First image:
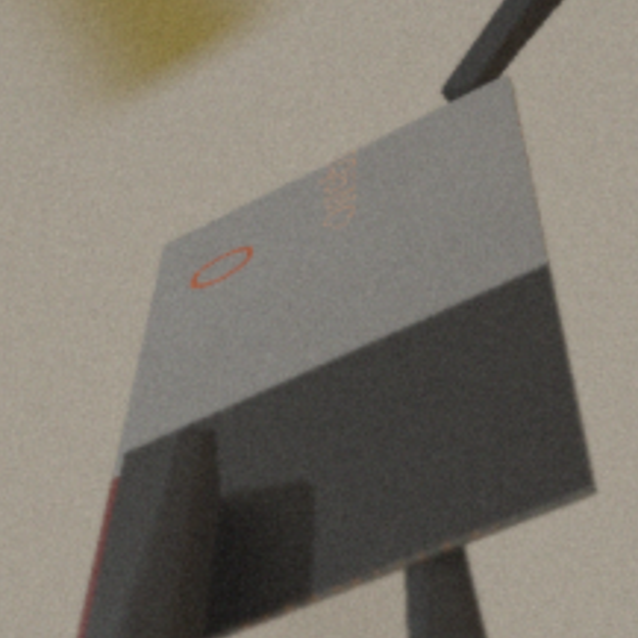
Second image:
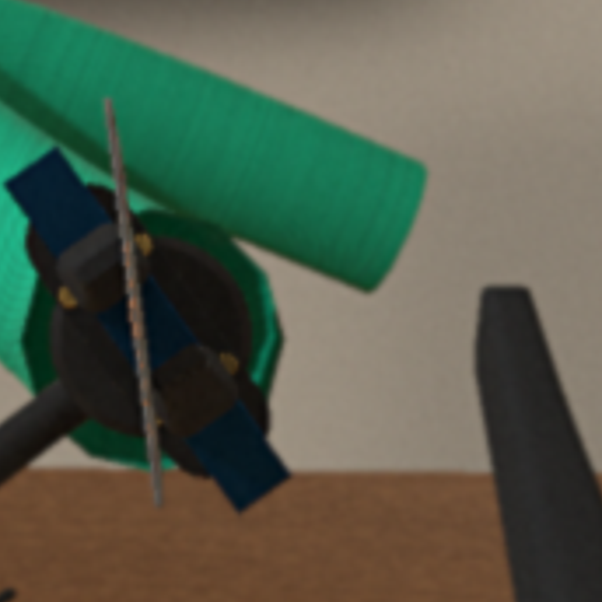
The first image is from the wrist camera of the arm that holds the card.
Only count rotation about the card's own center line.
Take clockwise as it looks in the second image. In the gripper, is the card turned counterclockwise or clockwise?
Clockwise
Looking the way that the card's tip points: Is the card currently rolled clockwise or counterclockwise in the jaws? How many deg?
Counterclockwise, 28°
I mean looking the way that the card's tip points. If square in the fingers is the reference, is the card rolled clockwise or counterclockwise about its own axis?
Counterclockwise
